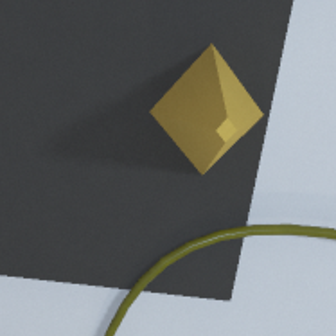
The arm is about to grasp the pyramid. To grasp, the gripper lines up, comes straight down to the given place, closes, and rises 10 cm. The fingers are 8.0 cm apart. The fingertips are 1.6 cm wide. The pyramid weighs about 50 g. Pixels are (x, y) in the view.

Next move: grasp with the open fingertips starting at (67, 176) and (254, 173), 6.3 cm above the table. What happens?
The fingers miss it, and close on air.
